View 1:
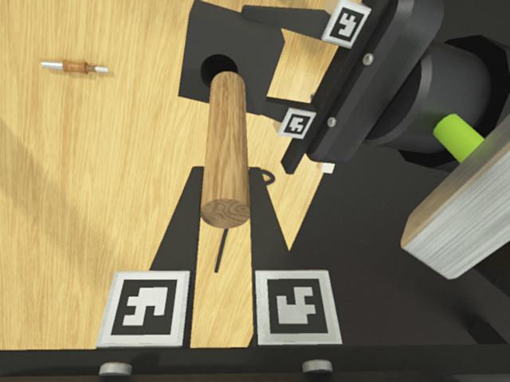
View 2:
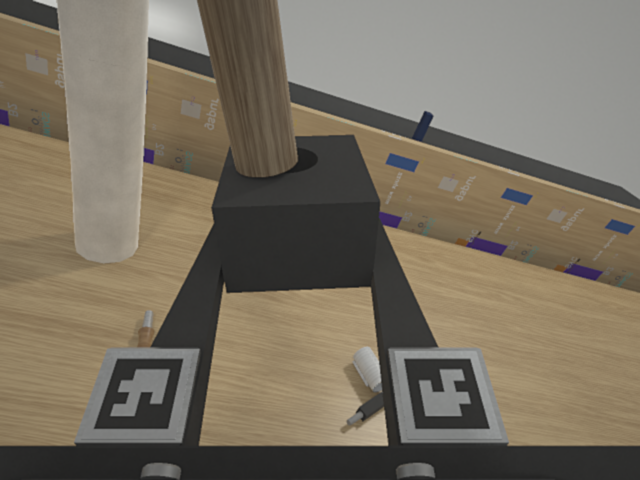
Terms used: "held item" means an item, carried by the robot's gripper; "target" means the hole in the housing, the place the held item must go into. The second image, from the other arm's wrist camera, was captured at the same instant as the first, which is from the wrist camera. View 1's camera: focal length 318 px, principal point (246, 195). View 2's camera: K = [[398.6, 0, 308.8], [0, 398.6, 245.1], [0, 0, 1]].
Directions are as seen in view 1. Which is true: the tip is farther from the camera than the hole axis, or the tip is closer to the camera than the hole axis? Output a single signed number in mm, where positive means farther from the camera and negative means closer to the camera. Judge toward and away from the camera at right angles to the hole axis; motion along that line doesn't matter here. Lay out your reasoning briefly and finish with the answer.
View 1: tip at (228, 87), hole at (219, 73)
View 2: tip at (266, 162), hole at (285, 159)
Let g be the gap along the axis, d the offset away from view 1's camera, and s the offset to the right in view 1
s ≈ 4.0 mm
In view 1 it looks 4.9 mm out along the axis: 0.4 g + 0.92 d - 0.03 s = 4.9
In view 2 it looks -0.5 mm out along the axis: 0.92 g - 0.05 d - 0.39 s = -0.5
Solving: g = 1.4 mm, d = 4.8 mm
So: 4.8
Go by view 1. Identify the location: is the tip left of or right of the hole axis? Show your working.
Tip at (228, 87), hole at (219, 73)
Gap along the axis ≈ 1.5 mm
Pushed straight in, it lands at (228, 85)
Its miss has a component of 9.6 px right
Scale that way ≈ 2.41 px/mm
Offset = 9.6 / 2.41 = 4.0 mm
So: Right
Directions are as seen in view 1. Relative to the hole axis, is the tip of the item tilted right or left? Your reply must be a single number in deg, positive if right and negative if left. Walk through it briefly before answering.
Tip at (228, 87)
50 mm back along its center line: (226, 172)
If it were straight, that would be at (224, 161)
The difference has a component of 2.4 px right
At about 3.21 px/mm, that's 2.4 / 3.21 = 0.7 mm
Its rear end leans asin(0.7 / 50) = 1° that way, so its tip points left
So: -1
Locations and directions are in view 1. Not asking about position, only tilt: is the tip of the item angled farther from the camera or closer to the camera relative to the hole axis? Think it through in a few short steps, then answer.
If it were straight, the item would be seen about 26° from end-on
It's seen about 31° from end-on
Its rear end leans 31 - 26 = 5° farther from the camera, so its tip points closer to the camera
So: Closer
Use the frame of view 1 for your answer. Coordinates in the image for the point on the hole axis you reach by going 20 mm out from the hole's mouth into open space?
(217, 96)
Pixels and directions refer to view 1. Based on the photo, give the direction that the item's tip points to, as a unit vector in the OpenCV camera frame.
[-0.03, -0.76, 0.65]
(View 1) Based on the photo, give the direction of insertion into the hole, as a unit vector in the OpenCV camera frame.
[-0.02, -0.70, 0.72]
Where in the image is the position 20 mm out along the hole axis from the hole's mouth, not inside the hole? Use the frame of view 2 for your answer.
(280, 70)
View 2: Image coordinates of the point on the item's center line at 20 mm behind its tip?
(250, 69)
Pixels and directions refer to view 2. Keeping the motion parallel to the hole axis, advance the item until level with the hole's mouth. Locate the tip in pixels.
(267, 168)
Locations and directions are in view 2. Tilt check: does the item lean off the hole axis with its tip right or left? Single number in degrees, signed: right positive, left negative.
5
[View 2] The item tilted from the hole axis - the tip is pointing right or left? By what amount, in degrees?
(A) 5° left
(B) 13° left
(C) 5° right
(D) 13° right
C
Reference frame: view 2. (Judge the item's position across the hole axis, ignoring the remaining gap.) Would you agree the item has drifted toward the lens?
Yes
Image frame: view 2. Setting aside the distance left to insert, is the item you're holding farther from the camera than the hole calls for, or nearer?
Nearer
